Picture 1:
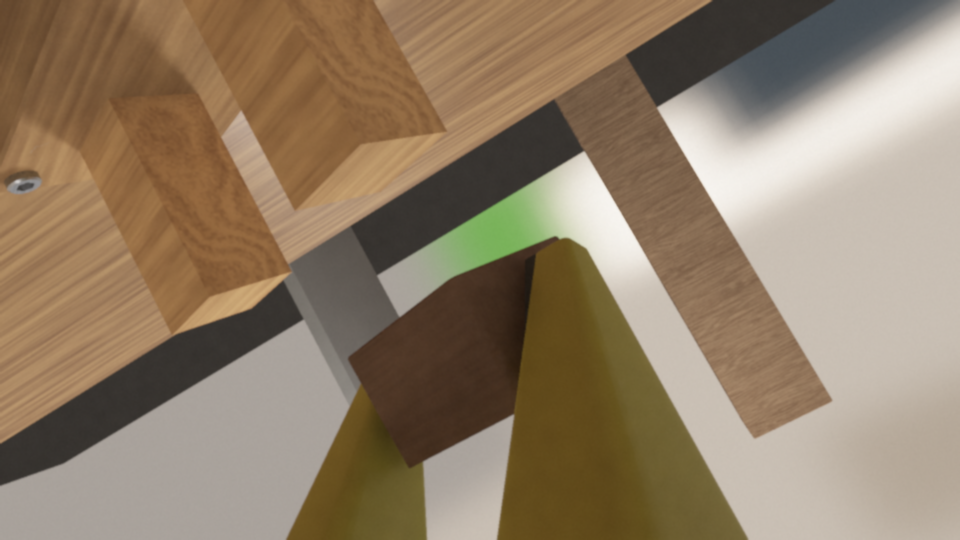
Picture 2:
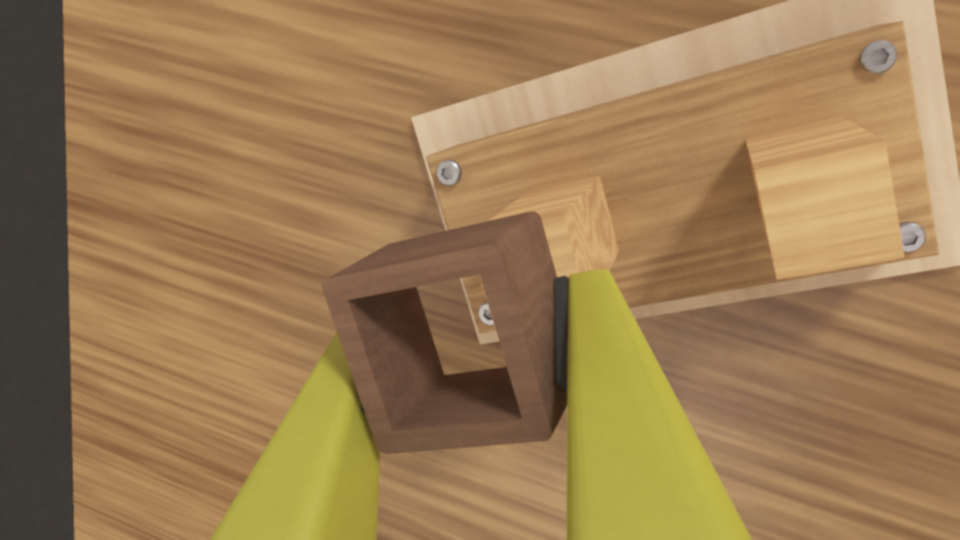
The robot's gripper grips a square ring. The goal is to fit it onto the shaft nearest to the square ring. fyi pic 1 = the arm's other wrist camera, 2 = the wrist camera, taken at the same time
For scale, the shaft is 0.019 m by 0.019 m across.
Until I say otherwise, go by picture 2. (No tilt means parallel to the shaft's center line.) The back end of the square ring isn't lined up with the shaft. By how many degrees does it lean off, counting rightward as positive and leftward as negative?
-2°
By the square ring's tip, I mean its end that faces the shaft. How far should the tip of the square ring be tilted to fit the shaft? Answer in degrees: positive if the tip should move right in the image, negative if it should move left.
-2°
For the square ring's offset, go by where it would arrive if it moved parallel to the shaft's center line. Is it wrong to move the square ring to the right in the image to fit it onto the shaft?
No
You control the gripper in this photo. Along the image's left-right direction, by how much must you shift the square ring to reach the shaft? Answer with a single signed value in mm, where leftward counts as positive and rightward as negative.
-1.5 mm
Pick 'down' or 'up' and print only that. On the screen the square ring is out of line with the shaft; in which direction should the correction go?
down
